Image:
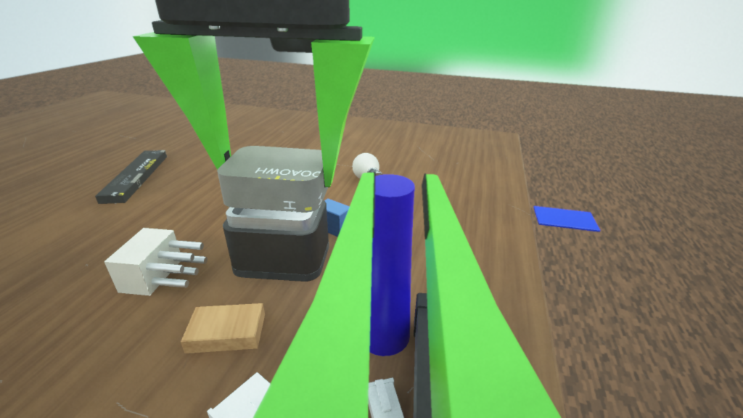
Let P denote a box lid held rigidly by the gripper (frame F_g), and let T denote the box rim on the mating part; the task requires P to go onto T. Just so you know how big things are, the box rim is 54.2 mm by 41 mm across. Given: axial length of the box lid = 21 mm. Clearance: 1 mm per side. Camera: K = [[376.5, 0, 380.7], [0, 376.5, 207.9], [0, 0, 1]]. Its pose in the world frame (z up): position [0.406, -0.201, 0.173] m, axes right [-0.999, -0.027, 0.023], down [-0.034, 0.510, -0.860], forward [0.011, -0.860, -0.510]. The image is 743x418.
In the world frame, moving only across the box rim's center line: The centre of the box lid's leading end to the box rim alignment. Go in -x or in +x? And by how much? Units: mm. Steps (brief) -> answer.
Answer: Move right ≈ -3.3 mm, along [-0.95, -0.31, 0.00]
Move away from the camera ≈ 1.2 mm, along [0.31, -0.95, 0.00]
x: -3.3 × -0.95 + 1.2 × 0.31 = 3.5 mm
So: +x, 3.5 mm
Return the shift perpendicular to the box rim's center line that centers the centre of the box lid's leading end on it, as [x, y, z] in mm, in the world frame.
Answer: [3.5, -0.1, 0.0]
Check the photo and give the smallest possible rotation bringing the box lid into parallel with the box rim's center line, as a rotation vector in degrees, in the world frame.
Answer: [0, 1, 0]
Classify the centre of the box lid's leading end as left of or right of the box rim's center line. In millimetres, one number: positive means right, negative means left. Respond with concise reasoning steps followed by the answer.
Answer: Bottom at x=279, y=191, box rim at x=275, y=202
Gap along the axis ≈ 7.9 mm
Pushed straight on, it lands at x=280, y=202
Its miss has a component of 5.1 px right
Scale that way ≈ 1.56 px/mm
Offset = 5.1 / 1.56 = 3.3 mm
So: 3.3
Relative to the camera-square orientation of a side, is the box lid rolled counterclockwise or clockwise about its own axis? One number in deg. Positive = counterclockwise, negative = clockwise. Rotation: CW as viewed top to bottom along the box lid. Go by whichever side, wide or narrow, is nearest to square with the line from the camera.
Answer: -20
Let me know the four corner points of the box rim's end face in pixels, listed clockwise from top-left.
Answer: x=247, y=185, x=322, y=189, x=308, y=221, x=222, y=216
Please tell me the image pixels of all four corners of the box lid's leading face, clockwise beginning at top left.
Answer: x=247, y=173, x=331, y=179, x=317, y=213, x=218, y=206
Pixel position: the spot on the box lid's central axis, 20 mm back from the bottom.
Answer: x=276, y=163
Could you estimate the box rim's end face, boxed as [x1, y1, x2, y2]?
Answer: [222, 185, 322, 221]
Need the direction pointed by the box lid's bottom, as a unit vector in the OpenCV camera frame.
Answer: [-0.04, 0.86, 0.51]
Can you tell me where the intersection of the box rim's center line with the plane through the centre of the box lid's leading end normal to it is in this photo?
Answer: x=274, y=191
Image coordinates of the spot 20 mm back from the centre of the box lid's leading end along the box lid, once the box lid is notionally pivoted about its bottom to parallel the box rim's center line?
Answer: x=275, y=163
